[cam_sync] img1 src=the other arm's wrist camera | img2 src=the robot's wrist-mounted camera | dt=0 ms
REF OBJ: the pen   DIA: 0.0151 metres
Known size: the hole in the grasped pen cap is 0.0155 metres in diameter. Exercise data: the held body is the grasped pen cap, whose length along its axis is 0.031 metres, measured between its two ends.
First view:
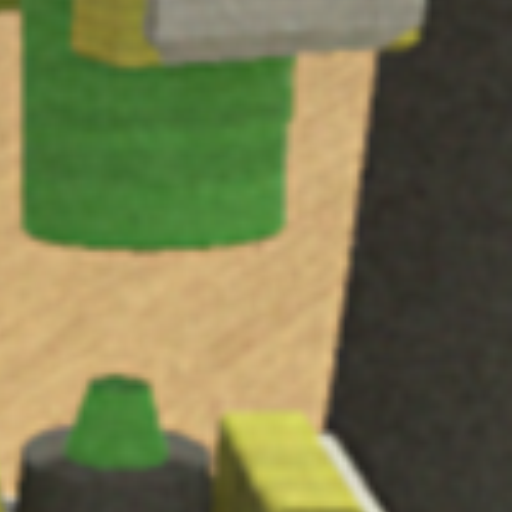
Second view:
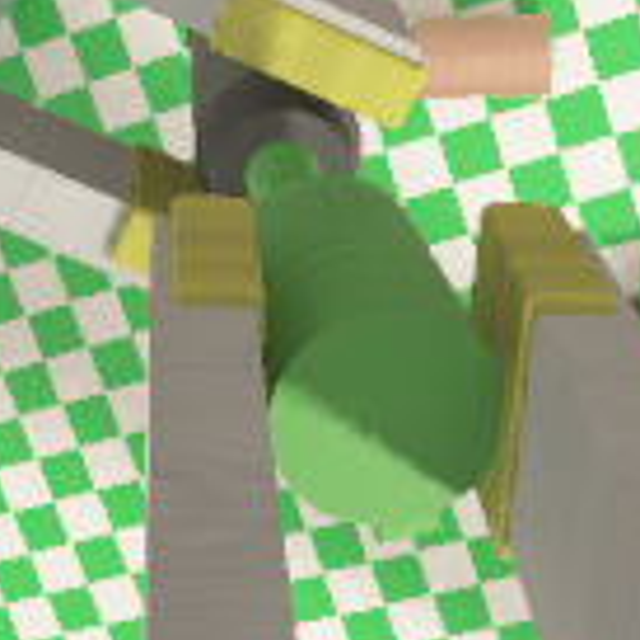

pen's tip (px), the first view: (119, 383)
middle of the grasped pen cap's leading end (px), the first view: (152, 230)
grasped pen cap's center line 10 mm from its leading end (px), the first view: (154, 86)
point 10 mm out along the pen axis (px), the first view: (126, 245)
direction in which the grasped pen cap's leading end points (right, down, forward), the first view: [0.03, 0.95, 0.32]
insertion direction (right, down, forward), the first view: [0.00, 0.92, 0.39]
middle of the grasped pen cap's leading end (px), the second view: (322, 268)
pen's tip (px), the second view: (286, 193)
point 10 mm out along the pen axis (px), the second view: (293, 229)
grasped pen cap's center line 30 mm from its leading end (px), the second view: (384, 411)
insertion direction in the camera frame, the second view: [0.03, -0.41, 0.91]
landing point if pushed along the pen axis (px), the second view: (313, 230)
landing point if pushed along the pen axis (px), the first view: (144, 367)
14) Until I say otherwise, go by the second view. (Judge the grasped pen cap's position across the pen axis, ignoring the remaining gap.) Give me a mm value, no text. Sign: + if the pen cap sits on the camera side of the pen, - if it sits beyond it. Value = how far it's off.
-4.3
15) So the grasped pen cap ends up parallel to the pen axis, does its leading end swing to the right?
yes
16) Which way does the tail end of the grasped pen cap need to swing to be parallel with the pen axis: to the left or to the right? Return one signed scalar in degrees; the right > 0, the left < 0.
-4
